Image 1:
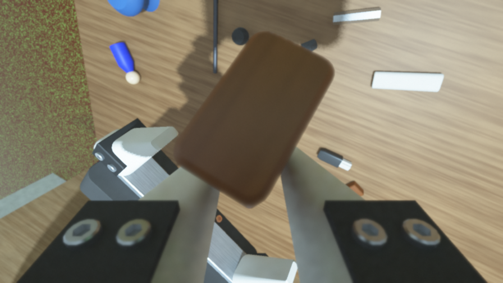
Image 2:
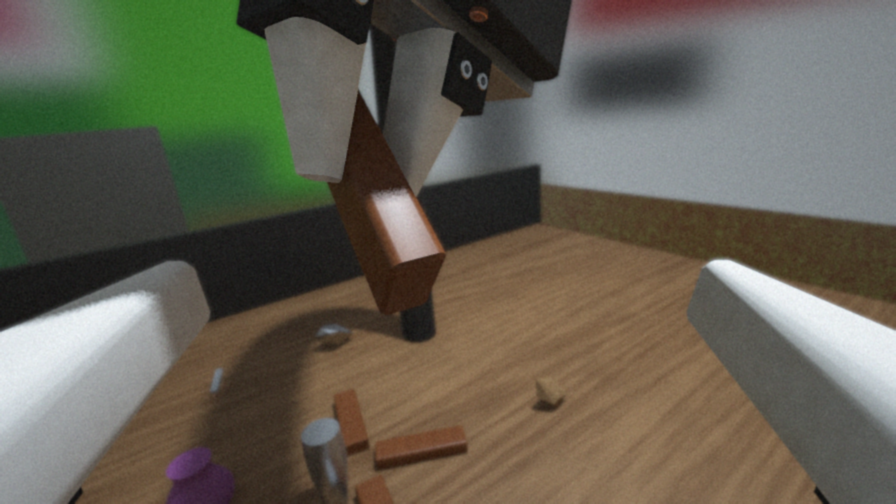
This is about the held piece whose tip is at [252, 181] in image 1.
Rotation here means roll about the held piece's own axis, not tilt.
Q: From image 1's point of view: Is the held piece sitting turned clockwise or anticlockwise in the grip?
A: Clockwise

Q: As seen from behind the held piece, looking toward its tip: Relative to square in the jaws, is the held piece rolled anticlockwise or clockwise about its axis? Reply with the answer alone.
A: Clockwise

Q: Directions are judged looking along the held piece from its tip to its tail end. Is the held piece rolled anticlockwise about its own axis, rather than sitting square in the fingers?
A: Yes

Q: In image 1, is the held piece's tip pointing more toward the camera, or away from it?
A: Away
